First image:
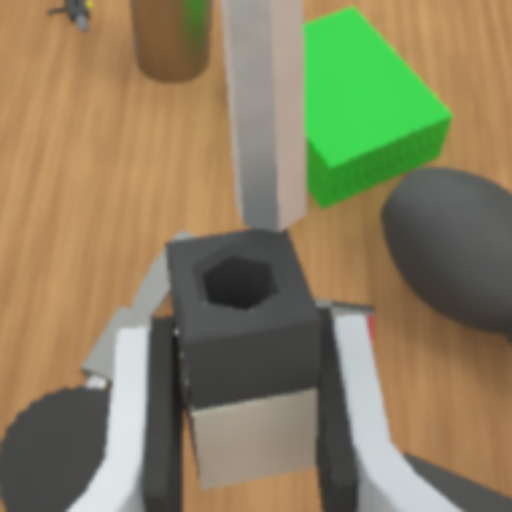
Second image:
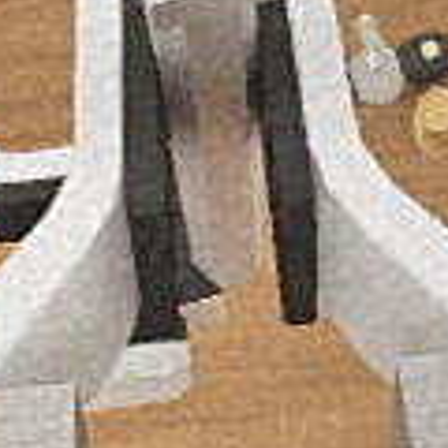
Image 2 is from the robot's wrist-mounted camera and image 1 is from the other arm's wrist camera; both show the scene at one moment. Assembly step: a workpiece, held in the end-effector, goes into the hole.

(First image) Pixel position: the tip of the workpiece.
(270, 211)
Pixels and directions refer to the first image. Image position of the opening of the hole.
(239, 276)
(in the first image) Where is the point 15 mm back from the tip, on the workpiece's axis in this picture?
(265, 91)
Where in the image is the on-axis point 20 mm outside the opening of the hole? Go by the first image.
(231, 104)
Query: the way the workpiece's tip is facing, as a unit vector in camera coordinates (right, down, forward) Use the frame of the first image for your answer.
[0.05, 0.78, 0.63]
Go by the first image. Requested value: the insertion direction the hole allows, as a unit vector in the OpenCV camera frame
[0.02, 0.78, 0.62]
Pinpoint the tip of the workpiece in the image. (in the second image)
(229, 252)
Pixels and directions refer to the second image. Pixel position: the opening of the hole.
(137, 228)
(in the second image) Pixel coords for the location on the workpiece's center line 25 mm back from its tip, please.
(219, 168)
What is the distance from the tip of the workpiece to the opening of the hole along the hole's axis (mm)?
0 mm
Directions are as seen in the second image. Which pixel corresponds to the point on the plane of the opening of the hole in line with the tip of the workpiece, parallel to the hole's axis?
(229, 252)
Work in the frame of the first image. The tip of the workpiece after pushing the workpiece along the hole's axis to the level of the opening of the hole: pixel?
(270, 213)
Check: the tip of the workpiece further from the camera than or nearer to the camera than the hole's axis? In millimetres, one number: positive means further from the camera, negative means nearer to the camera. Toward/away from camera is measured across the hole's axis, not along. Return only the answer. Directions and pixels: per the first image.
9
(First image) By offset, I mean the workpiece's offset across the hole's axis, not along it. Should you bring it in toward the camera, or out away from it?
In toward the camera
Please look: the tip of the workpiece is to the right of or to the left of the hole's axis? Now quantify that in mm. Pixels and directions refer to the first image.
Right, 3 mm
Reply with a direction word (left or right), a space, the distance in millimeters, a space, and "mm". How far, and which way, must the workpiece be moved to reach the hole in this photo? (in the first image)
left 3 mm
